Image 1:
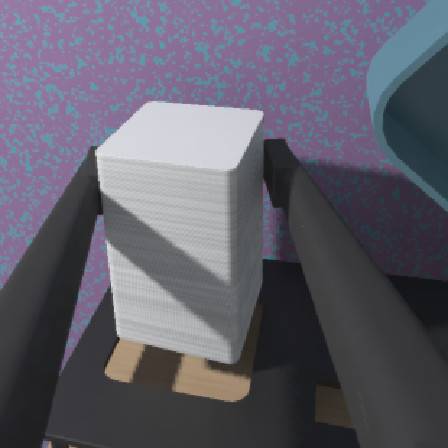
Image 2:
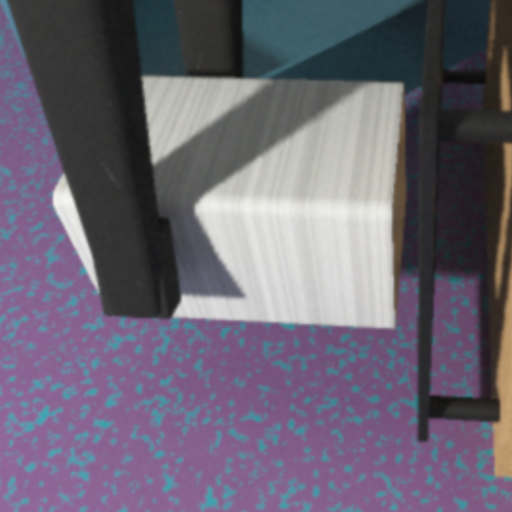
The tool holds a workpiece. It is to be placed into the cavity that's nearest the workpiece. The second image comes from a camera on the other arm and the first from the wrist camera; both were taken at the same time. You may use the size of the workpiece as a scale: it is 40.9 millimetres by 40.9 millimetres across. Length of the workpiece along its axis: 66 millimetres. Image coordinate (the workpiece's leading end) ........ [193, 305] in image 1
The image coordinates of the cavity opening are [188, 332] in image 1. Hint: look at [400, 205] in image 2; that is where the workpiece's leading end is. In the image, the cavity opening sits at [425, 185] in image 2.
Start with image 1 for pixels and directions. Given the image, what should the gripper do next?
Turn the workpiece 4° counterclockwise, as seen from its rear end. Shift the workpiece 2.1 mm left and 6.3 mm to the near side. Then guide it straight in.
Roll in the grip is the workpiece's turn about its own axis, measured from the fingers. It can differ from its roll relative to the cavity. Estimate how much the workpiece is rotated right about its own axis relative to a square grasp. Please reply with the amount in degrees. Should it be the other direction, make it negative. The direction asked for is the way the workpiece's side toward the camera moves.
-20
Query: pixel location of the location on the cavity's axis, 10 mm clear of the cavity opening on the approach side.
[187, 309]
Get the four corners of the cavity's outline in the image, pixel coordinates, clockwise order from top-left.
[145, 278], [264, 295], [246, 404], [98, 376]
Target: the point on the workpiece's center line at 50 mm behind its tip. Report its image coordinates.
[187, 178]
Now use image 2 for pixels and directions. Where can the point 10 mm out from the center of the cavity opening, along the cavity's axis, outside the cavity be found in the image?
[379, 183]
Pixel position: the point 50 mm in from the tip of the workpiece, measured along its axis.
[183, 197]
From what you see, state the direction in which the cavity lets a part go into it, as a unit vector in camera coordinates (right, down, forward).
[1.00, 0.03, -0.08]
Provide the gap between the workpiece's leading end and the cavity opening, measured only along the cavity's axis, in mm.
5.7 mm
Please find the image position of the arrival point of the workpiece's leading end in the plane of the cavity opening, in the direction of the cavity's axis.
[425, 206]
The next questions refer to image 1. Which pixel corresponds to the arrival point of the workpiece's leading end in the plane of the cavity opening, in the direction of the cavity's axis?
[193, 318]
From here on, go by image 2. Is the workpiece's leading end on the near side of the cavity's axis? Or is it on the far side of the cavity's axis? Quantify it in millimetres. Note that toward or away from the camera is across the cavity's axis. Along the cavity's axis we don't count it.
far side, 4.7 mm
